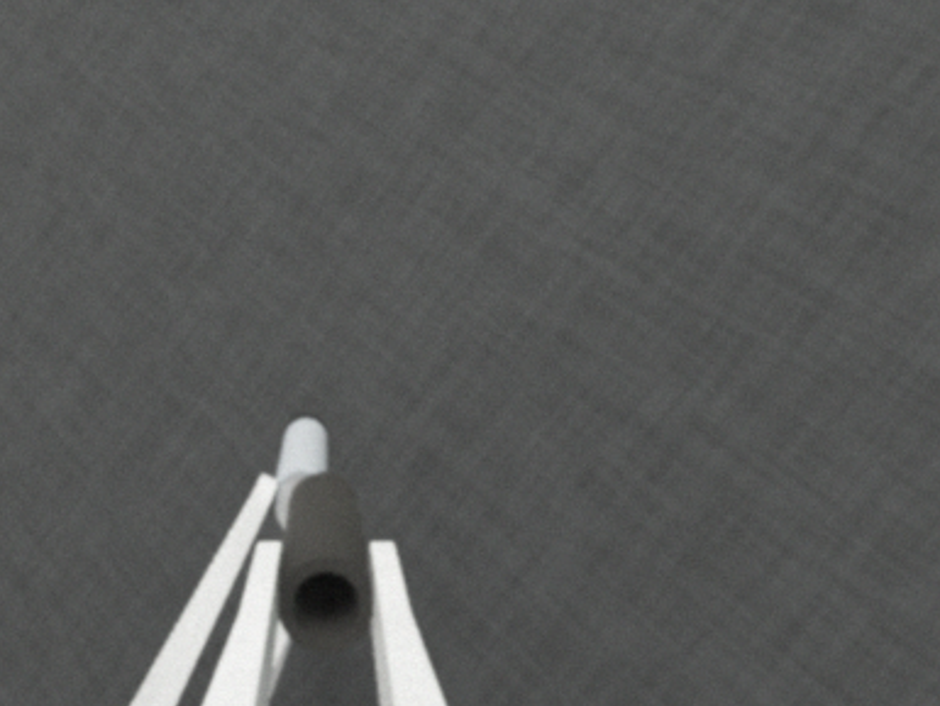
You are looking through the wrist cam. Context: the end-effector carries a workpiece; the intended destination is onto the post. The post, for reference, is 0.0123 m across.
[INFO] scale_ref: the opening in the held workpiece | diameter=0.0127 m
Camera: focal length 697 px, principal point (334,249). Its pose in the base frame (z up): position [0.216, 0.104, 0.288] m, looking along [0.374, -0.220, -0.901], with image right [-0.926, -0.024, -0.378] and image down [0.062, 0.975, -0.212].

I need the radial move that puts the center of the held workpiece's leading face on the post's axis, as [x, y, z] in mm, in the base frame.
[6.5, 4.6, 1.5]
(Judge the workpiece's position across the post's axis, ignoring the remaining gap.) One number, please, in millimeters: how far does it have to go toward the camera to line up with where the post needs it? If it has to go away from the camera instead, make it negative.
-5.0 mm
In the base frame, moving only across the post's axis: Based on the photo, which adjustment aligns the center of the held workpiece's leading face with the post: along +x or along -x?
+x
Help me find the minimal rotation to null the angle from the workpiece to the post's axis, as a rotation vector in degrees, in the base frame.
[-1, 1, -1]
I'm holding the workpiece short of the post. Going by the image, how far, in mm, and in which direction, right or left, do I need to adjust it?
6.4 mm, left
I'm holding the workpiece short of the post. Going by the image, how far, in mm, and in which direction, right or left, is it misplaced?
6.4 mm, right
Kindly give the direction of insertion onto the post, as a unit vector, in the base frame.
[0.38, -0.25, -0.89]
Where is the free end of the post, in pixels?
(298,516)
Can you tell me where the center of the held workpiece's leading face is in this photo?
(323,507)
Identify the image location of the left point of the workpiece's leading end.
(287,505)
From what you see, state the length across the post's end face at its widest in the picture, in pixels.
37
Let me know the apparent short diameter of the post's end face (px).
36
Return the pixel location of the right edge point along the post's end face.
(316,518)
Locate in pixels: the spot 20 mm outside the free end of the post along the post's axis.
(294,552)
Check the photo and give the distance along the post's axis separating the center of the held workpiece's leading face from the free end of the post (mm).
4.9
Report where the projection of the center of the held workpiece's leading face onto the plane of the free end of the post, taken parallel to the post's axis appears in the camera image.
(323,499)
